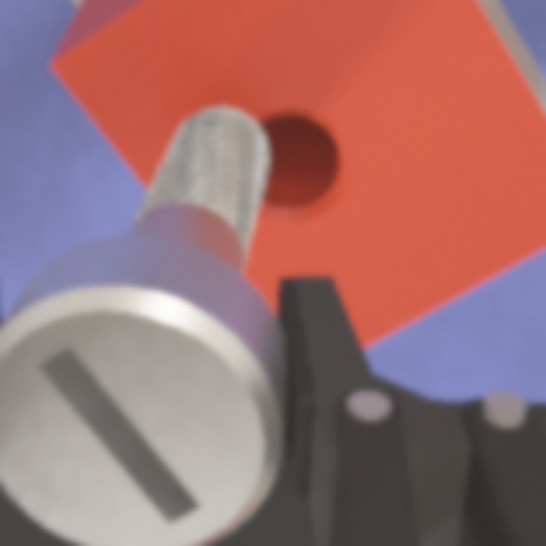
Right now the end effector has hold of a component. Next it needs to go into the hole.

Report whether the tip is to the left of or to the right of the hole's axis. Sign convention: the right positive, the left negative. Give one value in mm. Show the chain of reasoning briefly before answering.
Tip at x=221, y=152, hole at x=290, y=166
Gap along the axis ≈ 1.1 mm
Pushed straight in, it lands at x=221, y=150
Its miss has a component of 68.7 px to the left
Scale that way ≈ 4.98 px/mm
Offset = 68.7 / 4.98 = 13.8 mm
Answer: -13.8
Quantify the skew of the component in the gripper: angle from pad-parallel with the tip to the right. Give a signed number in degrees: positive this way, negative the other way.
9
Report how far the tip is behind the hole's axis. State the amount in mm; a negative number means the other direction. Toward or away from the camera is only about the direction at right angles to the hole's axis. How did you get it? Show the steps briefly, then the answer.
Tip at x=221, y=152, hole at x=290, y=166
Gap along the axis ≈ 1.1 mm
Pushed straight in, it lands at x=221, y=150
Its miss has a component of 18.2 px toward the viewer
Scale that way ≈ 4.59 px/mm
Offset = 18.2 / 4.59 = 4.0 mm
Answer: -4.0
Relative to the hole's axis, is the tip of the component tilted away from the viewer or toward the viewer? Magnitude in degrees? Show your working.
If it were straight, the component would be seen about 23° from end-on
It's seen about 21° from end-on
Its rear end leans 23 - 21 = 2° toward the viewer, so its tip points away from the viewer
Answer: away, 2°
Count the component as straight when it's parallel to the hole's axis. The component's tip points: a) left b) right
b
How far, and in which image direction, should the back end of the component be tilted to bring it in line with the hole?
6° to the right
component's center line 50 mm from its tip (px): x=183, y=259
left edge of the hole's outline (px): x=239, y=168
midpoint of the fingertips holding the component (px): x=139, y=320
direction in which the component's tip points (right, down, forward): [0.14, -0.37, 0.92]
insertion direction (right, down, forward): [0.03, -0.41, 0.91]
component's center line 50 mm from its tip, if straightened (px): x=215, y=272
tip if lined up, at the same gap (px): x=290, y=169
